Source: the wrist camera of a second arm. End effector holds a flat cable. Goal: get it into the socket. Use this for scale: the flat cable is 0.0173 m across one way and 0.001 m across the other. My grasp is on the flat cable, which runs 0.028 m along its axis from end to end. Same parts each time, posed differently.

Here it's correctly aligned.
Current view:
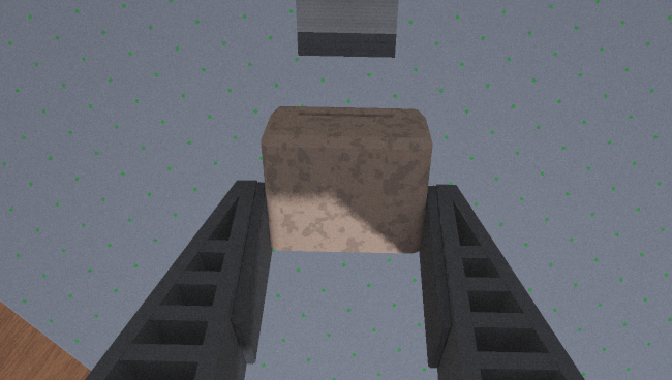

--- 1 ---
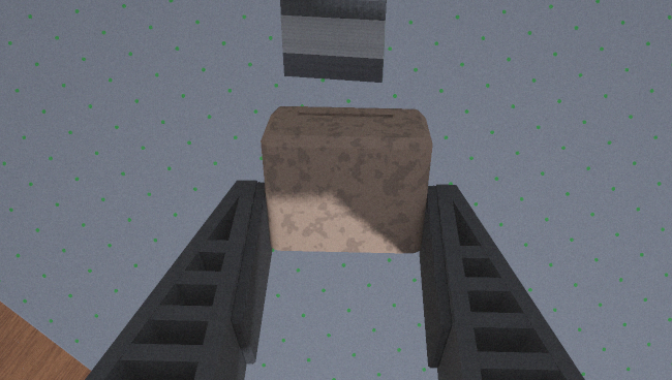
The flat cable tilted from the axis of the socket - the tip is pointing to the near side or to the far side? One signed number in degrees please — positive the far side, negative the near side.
0.0

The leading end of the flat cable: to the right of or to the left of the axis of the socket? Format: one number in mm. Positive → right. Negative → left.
-2.4

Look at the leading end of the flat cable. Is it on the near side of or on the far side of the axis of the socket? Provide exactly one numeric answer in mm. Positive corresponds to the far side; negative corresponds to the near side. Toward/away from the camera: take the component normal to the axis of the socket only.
-4.7
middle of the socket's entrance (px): [346, 113]
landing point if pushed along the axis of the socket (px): [333, 123]

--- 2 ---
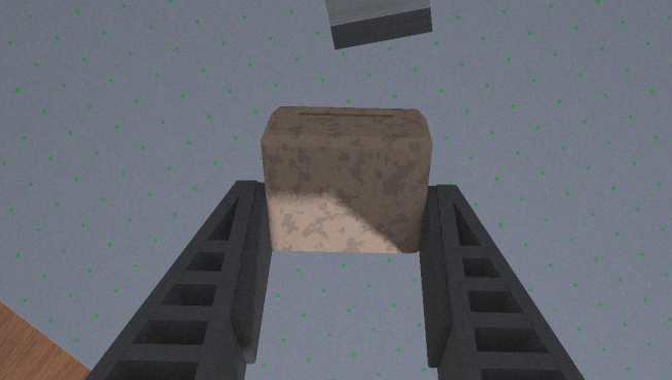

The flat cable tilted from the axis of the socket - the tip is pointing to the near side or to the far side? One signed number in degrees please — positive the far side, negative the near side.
1.0

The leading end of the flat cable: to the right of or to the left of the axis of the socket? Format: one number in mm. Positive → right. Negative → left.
6.4

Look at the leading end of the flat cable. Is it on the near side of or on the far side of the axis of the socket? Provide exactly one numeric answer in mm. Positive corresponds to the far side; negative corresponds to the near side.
0.0
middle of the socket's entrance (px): [346, 113]
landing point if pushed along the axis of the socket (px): [379, 114]

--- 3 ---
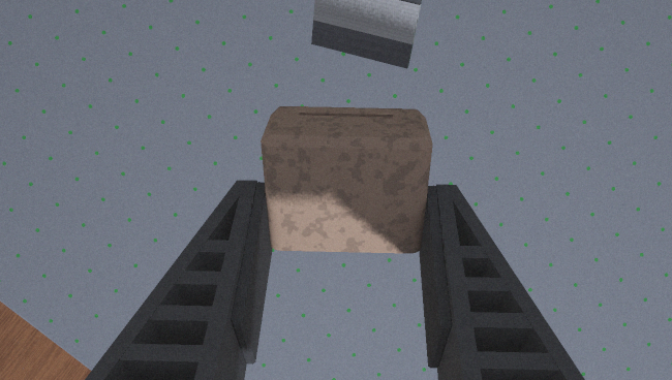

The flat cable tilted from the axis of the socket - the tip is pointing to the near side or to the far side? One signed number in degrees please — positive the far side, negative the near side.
4.1

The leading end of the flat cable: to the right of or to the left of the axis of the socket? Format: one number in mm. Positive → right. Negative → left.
2.2

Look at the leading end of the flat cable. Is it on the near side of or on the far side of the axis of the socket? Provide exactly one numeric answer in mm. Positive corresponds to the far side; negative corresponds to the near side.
-4.9
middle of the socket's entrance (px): [346, 113]
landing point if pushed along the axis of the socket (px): [357, 123]

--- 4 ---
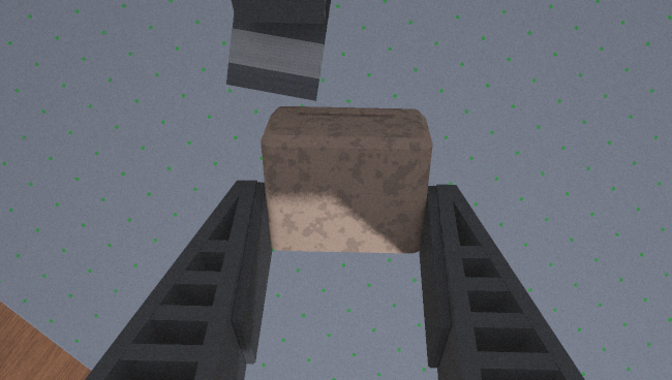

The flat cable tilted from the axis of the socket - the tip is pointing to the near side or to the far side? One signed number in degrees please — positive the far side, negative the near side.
-18.0

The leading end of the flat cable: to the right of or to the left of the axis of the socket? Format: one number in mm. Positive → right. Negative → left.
-14.0

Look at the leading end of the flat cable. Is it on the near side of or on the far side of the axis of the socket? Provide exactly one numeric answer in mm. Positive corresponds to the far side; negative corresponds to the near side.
1.8
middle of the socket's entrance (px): [346, 113]
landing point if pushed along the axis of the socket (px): [272, 111]

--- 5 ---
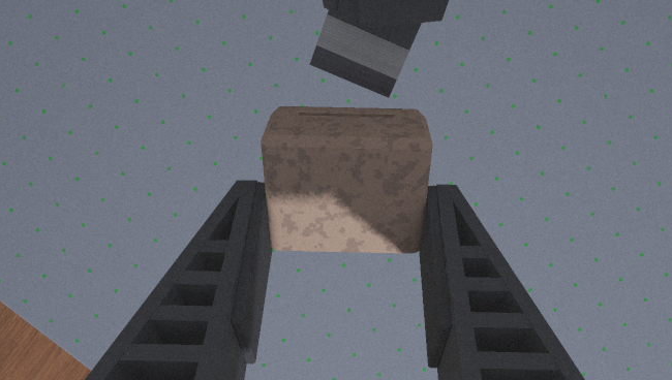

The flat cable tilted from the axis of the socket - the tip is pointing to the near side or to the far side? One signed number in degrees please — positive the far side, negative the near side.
-3.2

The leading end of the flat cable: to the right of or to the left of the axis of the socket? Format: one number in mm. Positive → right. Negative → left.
0.7

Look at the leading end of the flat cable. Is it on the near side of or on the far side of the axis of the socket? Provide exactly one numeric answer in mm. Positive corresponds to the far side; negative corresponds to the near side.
9.7
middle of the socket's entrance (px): [346, 113]
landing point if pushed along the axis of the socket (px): [349, 96]

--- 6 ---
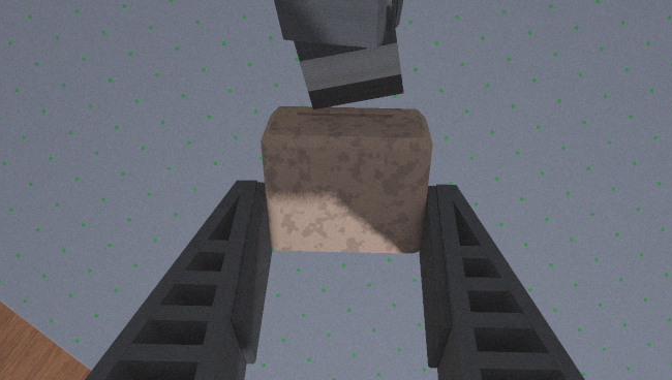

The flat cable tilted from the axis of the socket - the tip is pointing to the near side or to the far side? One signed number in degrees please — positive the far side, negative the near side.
13.8

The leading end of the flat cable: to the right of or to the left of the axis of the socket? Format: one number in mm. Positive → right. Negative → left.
2.2

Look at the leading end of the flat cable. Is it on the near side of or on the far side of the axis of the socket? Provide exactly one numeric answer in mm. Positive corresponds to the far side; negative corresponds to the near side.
-0.1
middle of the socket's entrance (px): [346, 113]
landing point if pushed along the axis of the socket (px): [357, 114]

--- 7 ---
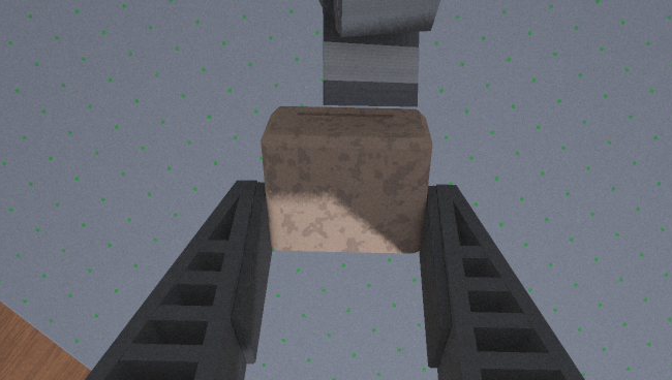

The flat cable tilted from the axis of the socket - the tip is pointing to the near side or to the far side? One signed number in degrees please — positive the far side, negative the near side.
-21.8

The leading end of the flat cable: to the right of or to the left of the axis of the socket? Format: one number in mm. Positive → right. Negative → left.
4.6

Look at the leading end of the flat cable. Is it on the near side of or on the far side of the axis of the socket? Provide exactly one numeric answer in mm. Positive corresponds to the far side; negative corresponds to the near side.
-7.8
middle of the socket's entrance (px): [346, 113]
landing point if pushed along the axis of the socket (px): [370, 130]
